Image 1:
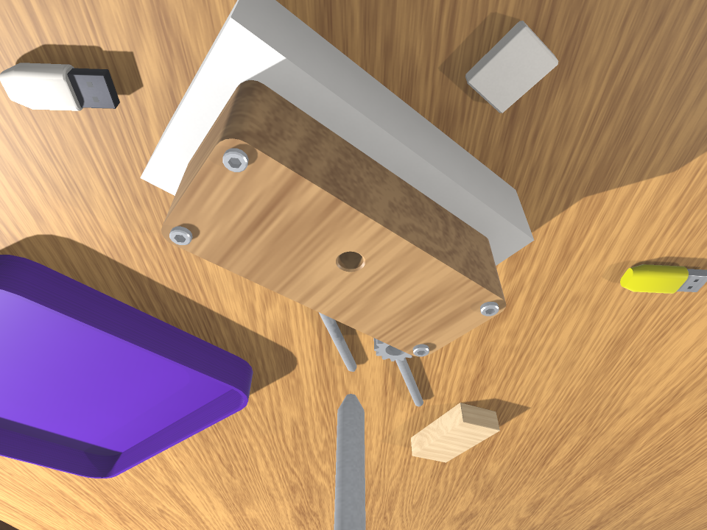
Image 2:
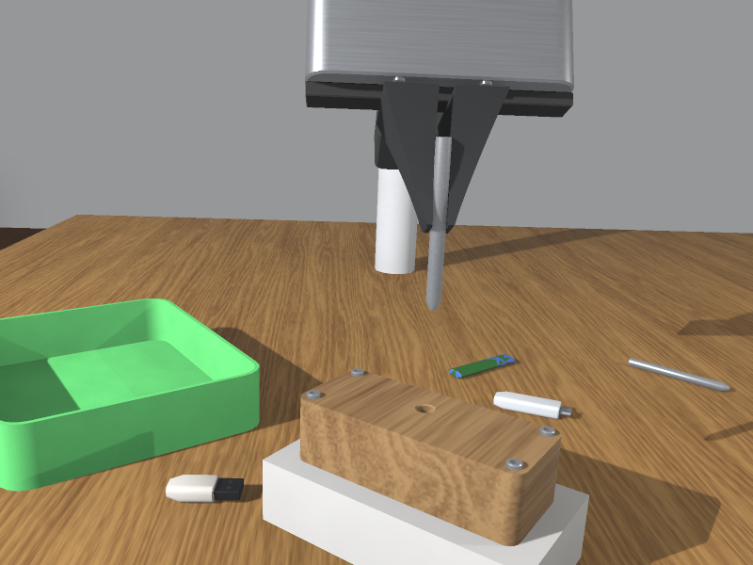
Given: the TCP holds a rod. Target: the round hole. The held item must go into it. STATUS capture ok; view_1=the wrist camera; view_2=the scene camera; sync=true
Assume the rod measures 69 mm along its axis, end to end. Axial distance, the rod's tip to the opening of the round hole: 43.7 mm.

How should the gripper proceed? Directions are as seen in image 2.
It's lined up and straight, so guide it straight in.
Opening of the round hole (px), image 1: (350, 261)
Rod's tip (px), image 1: (351, 396)
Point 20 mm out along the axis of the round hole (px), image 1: (349, 315)
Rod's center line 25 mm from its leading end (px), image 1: (349, 512)
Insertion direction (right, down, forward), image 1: [0.00, -0.73, 0.68]
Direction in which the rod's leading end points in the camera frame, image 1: [0.01, -0.73, 0.68]
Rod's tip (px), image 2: (432, 309)
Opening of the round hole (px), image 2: (425, 408)
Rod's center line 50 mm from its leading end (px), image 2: (440, 186)
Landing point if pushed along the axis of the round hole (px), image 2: (426, 408)
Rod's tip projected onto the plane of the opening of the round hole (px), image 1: (352, 261)
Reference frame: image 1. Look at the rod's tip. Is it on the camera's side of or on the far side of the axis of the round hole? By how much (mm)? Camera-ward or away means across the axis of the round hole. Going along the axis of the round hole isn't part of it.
0 mm
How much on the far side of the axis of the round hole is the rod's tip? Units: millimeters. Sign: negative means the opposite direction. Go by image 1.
0
